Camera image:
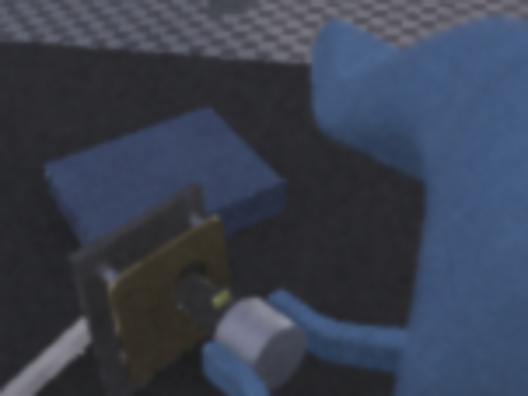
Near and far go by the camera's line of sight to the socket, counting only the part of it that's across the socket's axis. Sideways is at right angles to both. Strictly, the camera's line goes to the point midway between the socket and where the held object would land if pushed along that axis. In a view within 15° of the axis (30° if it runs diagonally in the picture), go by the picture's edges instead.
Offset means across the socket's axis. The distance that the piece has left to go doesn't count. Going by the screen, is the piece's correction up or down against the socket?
The correction is up on the screen.

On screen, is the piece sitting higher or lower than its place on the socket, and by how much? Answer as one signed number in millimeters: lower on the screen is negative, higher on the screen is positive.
-4.1 mm

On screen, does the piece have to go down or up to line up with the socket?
Up

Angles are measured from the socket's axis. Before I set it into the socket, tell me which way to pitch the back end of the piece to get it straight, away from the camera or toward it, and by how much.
Away from the camera by 5.2°

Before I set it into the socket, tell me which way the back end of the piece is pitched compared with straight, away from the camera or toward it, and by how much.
Toward the camera by 5.2°

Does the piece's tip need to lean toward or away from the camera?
It needs to lean toward the camera.
